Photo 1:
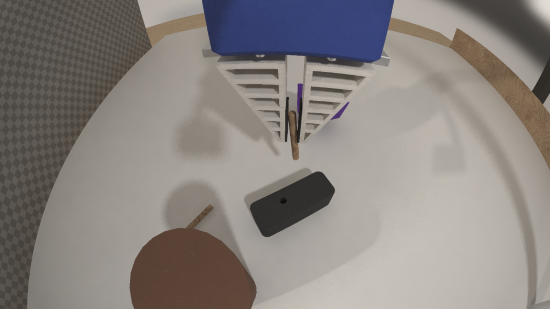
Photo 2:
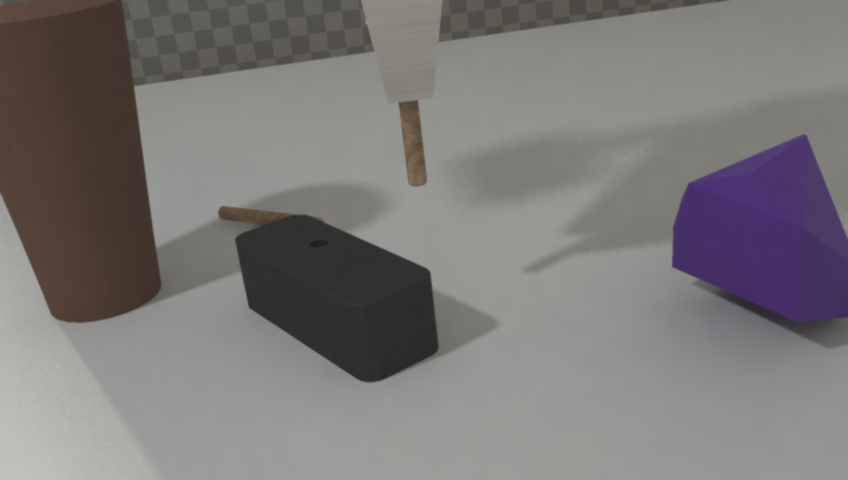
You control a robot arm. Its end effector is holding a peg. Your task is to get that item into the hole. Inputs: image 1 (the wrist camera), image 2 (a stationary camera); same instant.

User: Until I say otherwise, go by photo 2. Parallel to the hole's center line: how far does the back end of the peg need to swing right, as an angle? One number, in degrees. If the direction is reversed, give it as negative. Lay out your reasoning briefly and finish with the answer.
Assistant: Tip at [418, 184]
20 mm back along its center line: [410, 119]
If it were straight, that would be at [410, 121]
The difference has a component of 0.1 px right
At about 3.37 px/mm, that's 0.1 / 3.37 = 0.0 mm
Its back end leans asin(0.0 / 20) = 0° that way
So: 0
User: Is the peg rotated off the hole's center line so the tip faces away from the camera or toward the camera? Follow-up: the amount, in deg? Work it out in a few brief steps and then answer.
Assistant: Tip at [418, 184]
20 mm back along its center line: [410, 119]
If it were straight, that would be at [410, 121]
The difference has a component of 2.0 px away from the camera
At about 0.94 px/mm, that's 2.0 / 0.94 = 2.1 mm
Its back end leans asin(2.1 / 20) = 6° that way, so its tip points toward the camera
So: toward, 6°
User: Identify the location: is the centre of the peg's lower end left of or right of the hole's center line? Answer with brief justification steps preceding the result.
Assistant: Tip at [418, 184], hole at [319, 243]
Gap along the axis ≈ 18.5 mm
Pushed straight in, it lands at [424, 240]
Its miss has a component of 104.5 px right
Scale that way ≈ 3.17 px/mm
Offset = 104.5 / 3.17 = 33.0 mm
So: right
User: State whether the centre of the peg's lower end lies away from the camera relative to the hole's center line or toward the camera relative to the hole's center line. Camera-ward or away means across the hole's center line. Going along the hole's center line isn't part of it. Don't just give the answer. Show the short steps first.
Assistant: Photo 2: tip at [418, 184], hole at [319, 243]
Photo 1: tip at [295, 158], hole at [283, 200]
Let g be the gap along the axis, d the offset away from photo 2's camera, and s the offset to the right in photo 2
s ≈ 33.0 mm
In photo 2 it looks 12.8 mm out along the axis: 0.92 g + 0.38 d - 0.02 s = 12.8
In photo 1 it looks 10.5 mm across the axis (right is positive): -1.0 d + 0.04 s = 10.5
Solving: g = 18.4 mm, d = -9.2 mm
So: toward
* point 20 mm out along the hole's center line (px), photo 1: [283, 190]
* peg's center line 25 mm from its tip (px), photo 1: [294, 139]
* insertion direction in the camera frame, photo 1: [0.03, 0.61, 0.80]
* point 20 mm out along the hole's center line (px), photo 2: [309, 184]
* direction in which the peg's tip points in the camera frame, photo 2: [0.11, 0.95, 0.29]
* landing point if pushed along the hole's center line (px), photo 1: [294, 169]
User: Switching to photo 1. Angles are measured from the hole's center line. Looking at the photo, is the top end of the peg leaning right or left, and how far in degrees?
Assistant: Left, 6°
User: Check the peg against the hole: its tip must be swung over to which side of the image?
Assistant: Left
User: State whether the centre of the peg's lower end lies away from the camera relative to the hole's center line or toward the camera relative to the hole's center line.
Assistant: away
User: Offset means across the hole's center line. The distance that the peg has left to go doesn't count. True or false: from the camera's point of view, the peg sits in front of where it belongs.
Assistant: False
